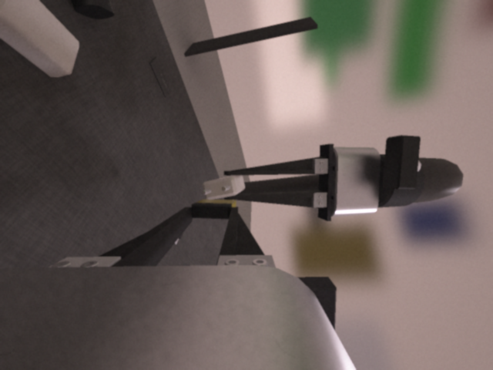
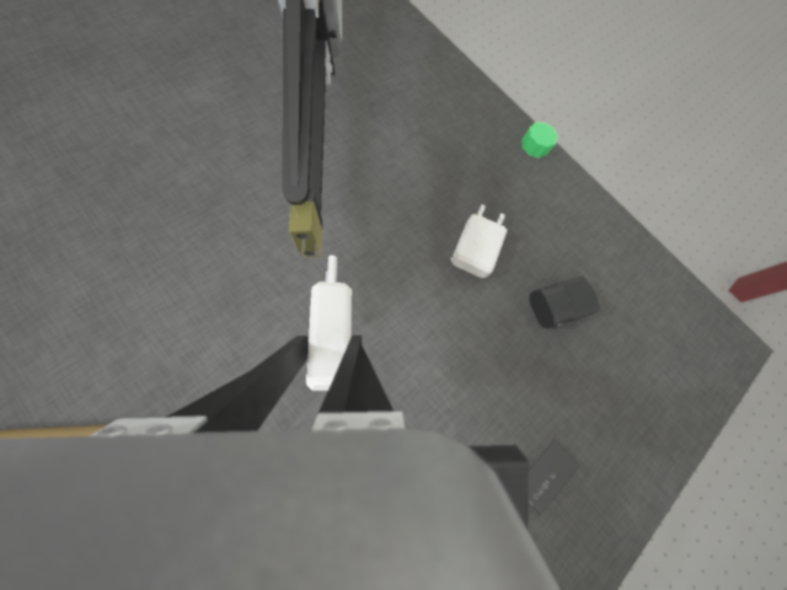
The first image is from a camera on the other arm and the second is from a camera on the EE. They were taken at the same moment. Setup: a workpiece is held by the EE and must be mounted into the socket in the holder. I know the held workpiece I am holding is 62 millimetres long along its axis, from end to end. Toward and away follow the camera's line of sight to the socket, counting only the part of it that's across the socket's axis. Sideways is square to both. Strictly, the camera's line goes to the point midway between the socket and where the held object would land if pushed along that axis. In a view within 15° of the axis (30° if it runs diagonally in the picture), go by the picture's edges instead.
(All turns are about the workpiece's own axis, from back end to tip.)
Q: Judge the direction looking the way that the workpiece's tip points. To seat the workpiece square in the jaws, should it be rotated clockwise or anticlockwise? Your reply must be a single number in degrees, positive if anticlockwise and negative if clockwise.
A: 12

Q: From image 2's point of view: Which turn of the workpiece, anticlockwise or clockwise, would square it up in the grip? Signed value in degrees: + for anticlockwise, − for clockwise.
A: 12

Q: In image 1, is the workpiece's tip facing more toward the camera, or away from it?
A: toward

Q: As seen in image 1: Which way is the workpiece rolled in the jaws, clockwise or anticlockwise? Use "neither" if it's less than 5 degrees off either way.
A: anticlockwise

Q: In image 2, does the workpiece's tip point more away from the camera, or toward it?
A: away
